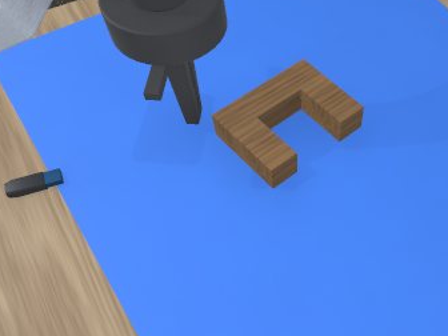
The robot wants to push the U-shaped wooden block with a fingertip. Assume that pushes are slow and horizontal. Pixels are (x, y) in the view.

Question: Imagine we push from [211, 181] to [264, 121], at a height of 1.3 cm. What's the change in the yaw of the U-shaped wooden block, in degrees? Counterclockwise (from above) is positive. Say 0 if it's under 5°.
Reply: -10
